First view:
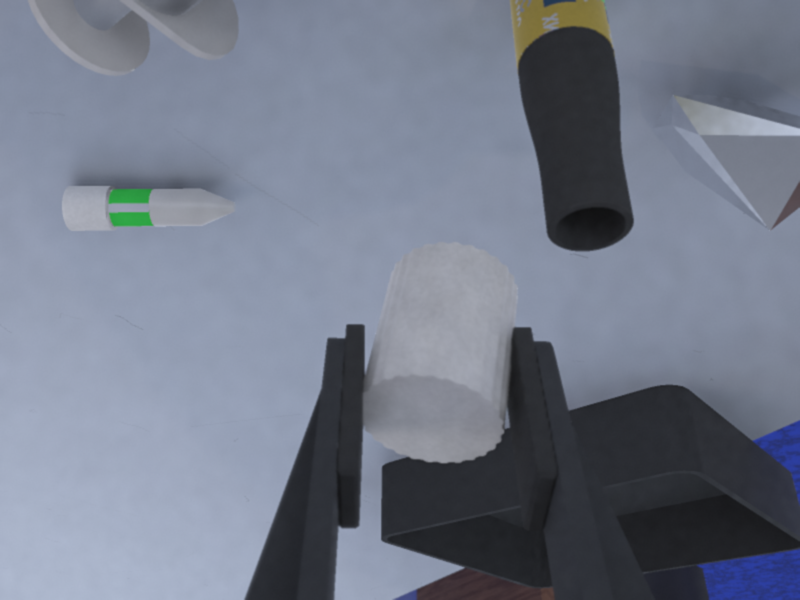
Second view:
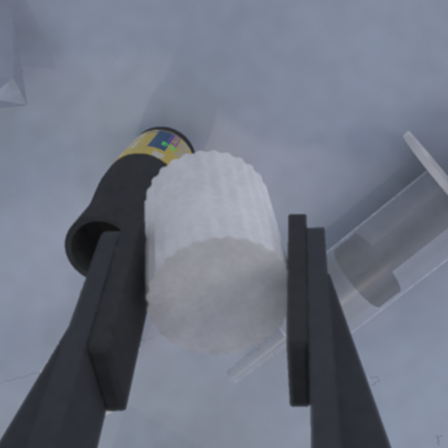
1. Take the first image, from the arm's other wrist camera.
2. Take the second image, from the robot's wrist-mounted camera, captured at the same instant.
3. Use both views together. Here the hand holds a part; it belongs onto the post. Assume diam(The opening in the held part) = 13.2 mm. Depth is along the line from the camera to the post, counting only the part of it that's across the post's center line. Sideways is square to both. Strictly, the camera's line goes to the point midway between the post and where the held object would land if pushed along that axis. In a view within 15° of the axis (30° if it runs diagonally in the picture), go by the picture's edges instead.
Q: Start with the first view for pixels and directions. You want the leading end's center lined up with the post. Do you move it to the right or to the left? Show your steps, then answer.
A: Leading end at (453, 289), post at (590, 228)
Gap along the axis ≈ 5.0 mm
Pushed straight on, it lands at (452, 261)
Its miss has a component of 140.3 px to the left
Scale that way ≈ 7.05 px/mm
Offset = 140.3 / 7.05 = 19.9 mm
So: right
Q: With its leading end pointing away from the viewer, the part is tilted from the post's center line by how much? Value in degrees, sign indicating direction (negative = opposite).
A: 14
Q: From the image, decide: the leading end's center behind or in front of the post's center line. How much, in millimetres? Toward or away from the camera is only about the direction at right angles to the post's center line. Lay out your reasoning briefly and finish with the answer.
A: The first view: leading end at (453, 289), post at (590, 228)
The second view: leading end at (207, 206), post at (101, 249)
Let g be the gap along the axis, d the offset away from the first view's camera, and s the offset to the right in the first view
s ≈ -19.9 mm
In the first view it looks 5.6 mm out along the axis: 0.82 g + 0.57 d + 0.06 s = 5.6
In the second view it looks -14.1 mm out along the axis: 0.45 g - 0.58 d + 0.68 s = -14.1
Solving: g = 4.9 mm, d = 4.8 mm
So: 4.8 mm behind
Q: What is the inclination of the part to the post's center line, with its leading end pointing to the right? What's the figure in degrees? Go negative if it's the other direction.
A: 8
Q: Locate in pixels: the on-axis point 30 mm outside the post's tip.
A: (620, 430)
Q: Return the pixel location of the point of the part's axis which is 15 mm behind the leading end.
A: (439, 369)
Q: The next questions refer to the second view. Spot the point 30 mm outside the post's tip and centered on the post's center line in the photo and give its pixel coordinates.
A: (39, 339)
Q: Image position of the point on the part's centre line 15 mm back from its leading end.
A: (216, 261)
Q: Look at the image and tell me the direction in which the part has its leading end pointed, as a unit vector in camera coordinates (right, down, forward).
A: [-0.19, -0.56, 0.81]
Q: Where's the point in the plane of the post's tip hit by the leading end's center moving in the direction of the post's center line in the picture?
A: (211, 196)
